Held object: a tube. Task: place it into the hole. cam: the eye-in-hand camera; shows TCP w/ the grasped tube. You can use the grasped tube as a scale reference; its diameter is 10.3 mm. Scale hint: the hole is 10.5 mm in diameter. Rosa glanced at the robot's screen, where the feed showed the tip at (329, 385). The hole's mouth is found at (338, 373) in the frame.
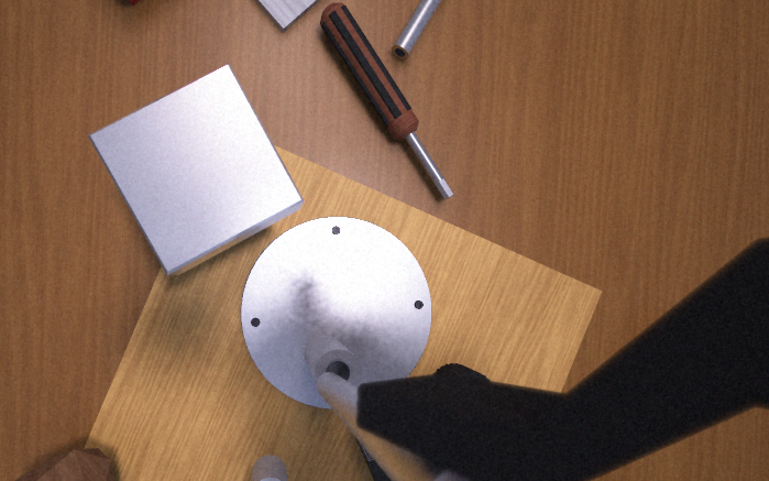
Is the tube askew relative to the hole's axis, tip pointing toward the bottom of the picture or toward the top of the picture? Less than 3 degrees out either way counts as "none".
Down
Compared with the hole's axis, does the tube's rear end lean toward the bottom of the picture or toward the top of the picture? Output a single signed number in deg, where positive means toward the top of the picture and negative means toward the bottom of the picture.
6.8
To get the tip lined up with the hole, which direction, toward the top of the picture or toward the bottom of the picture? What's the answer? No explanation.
Up
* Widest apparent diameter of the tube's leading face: 26 px
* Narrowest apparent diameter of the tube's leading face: 26 px
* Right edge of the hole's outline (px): (350, 373)
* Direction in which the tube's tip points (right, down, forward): [-0.08, 0.10, 0.99]
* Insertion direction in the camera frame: [-0.08, -0.02, 1.00]
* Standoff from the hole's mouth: 12 mm
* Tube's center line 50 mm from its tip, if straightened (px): (354, 429)
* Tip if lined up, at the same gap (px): (343, 380)
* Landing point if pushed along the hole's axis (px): (325, 378)
